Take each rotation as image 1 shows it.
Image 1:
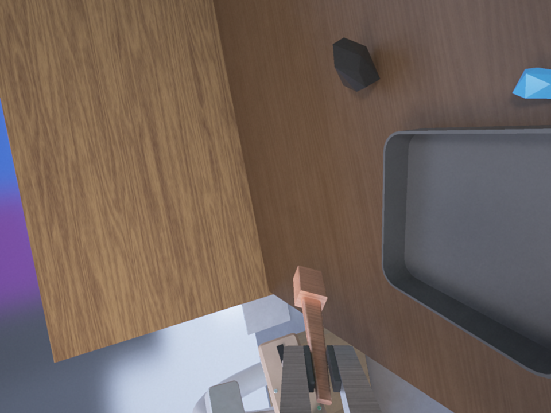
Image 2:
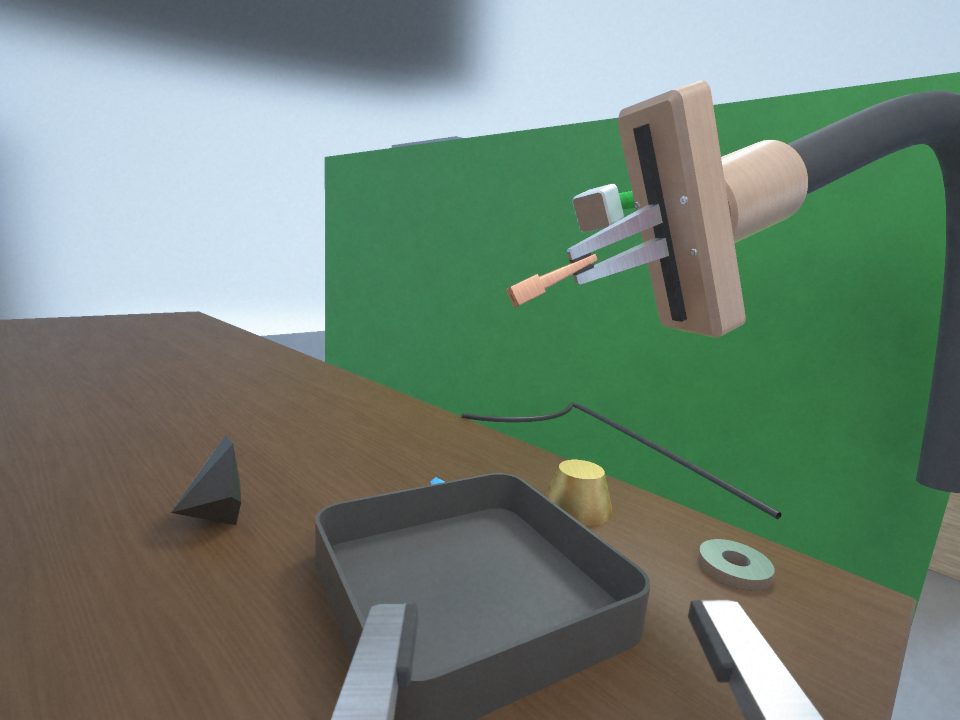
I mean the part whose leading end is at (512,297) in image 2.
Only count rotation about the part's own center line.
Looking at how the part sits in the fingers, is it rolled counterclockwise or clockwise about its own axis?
clockwise
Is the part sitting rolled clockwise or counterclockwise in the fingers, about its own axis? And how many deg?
clockwise, 16°
